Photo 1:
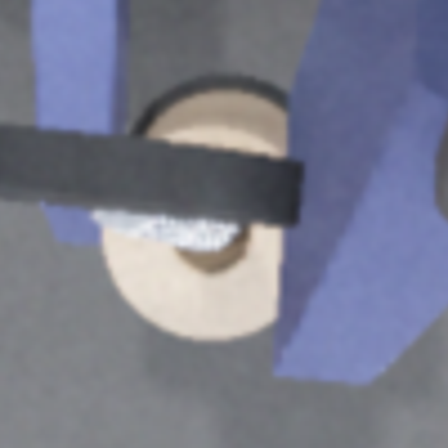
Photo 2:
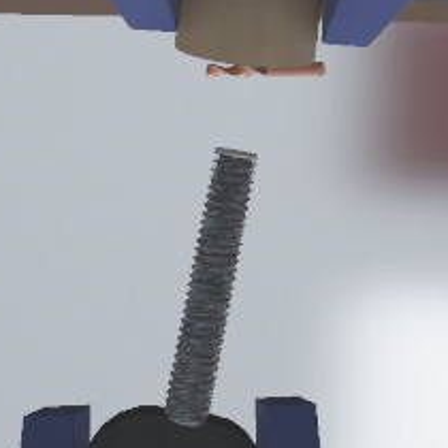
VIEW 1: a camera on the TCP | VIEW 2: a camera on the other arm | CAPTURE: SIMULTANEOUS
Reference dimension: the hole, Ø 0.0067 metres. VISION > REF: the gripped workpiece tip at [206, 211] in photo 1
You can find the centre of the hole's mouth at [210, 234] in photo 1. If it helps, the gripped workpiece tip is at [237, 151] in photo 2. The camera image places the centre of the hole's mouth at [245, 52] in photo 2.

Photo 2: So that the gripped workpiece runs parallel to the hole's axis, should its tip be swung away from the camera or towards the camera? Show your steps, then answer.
Tip at [237, 151]
30 mm back along its center line: [191, 386]
If it were straight, that would be at [213, 367]
The difference has a component of 27.7 px towards the camera
At about 4.1 px/mm, that's 27.7 / 4.1 = 6.8 mm
Its tail end leans asin(6.8 / 30) = 13° that way, so its tip points away from the camera
Answer: towards
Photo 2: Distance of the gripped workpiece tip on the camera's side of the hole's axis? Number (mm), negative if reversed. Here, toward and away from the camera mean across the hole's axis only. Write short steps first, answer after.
Tip at [237, 151], hole at [245, 52]
Gap along the axis ≈ 12.0 mm
Pushed straight in, it lands at [247, 58]
Its miss has a component of 6.0 px towards the camera
Scale that way ≈ 1.47 px/mm
Offset = 6.0 / 1.47 = 4.1 mm
Answer: 4.1
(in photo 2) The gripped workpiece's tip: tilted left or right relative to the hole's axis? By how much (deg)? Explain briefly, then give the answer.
Tip at [237, 151]
30 mm back along its center line: [191, 386]
If it were straight, that would be at [213, 367]
The difference has a component of 19.5 px left
At about 7.76 px/mm, that's 19.5 / 7.76 = 2.5 mm
Its tail end leans asin(2.5 / 30) = 5° that way, so its tip points right
Answer: right, 5°
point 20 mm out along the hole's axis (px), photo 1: [195, 286]
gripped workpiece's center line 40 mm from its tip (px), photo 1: [108, 177]
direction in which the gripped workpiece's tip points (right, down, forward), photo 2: [0.19, -0.98, 0.04]
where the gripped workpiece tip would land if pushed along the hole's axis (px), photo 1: [215, 186]
